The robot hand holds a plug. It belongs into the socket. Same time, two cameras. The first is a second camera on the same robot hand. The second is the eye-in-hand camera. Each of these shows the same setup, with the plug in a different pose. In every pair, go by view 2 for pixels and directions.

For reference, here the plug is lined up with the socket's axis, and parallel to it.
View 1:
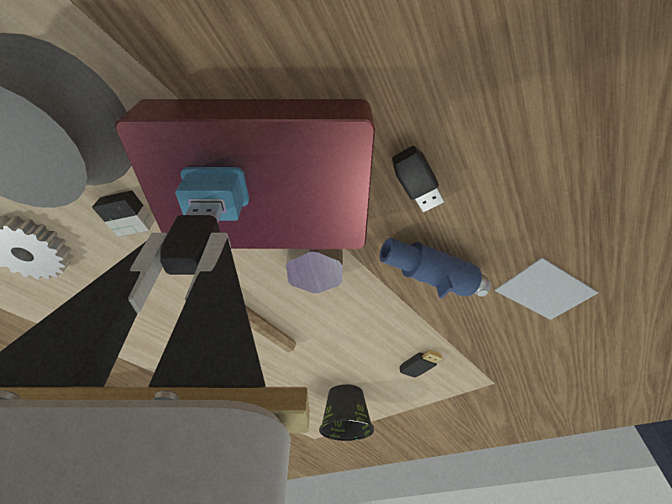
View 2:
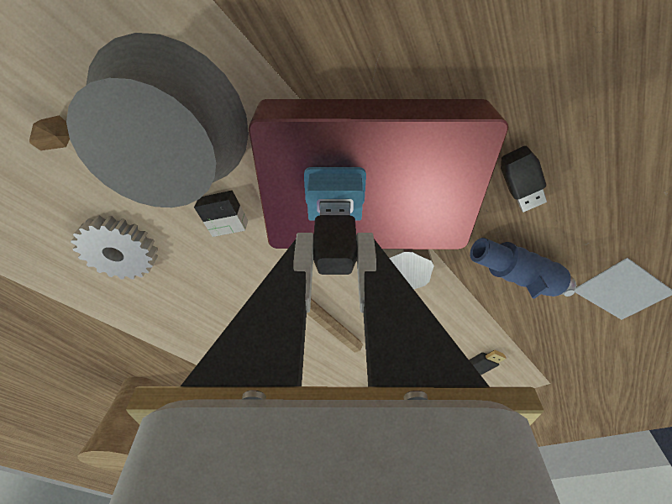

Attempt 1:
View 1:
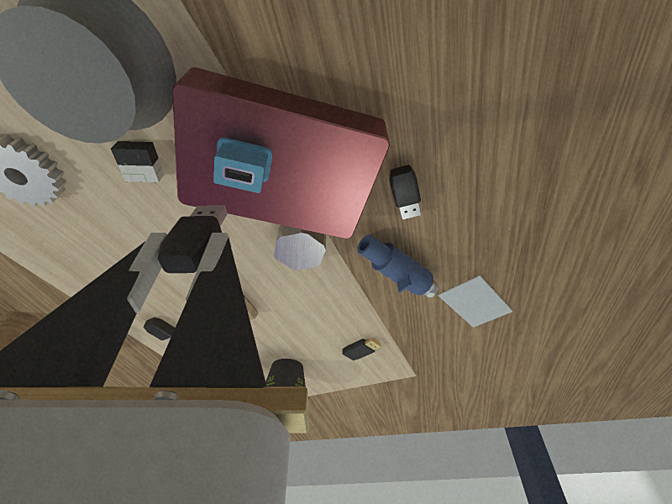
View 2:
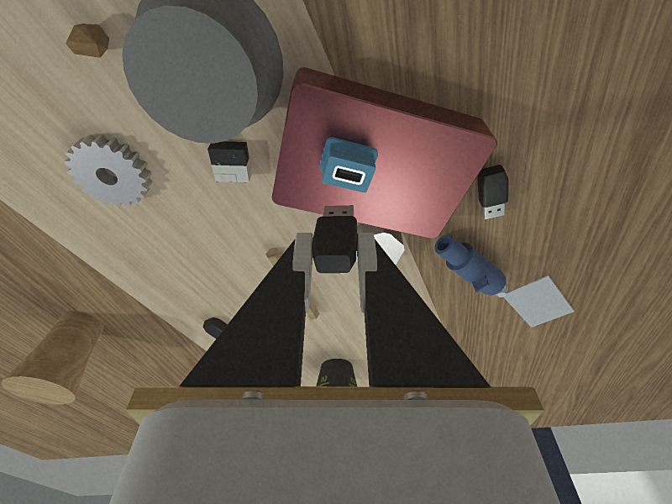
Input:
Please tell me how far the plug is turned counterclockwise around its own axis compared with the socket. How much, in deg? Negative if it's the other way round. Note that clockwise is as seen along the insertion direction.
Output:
20

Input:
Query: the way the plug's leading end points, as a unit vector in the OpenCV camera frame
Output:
[0.08, -0.62, 0.78]

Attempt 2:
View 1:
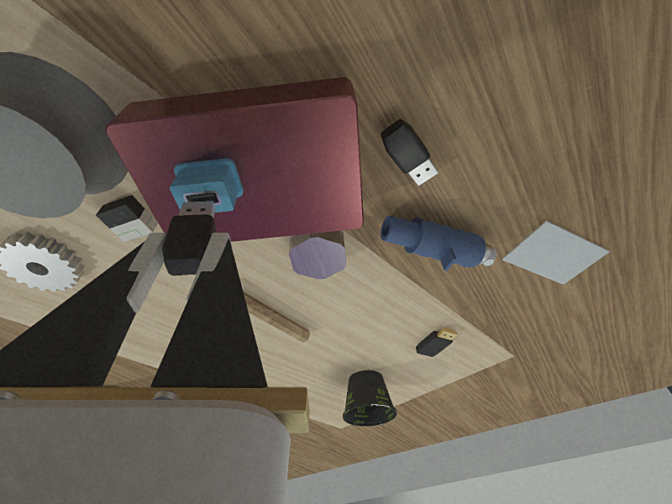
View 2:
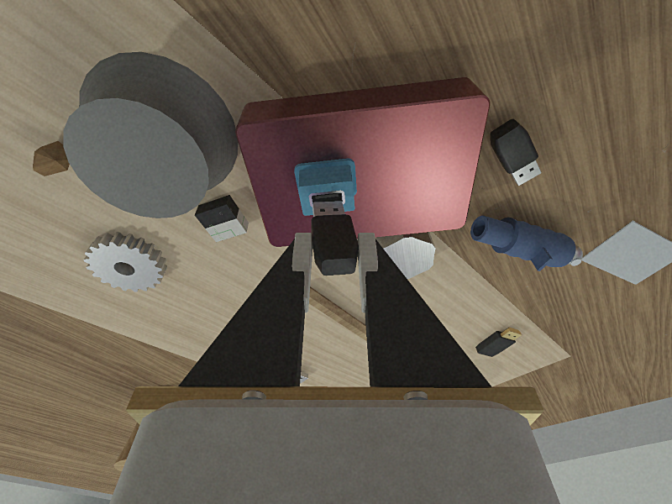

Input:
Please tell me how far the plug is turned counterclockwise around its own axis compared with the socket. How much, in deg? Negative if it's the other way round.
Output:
-8

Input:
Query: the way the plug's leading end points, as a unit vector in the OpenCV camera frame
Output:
[-0.13, -0.69, 0.71]
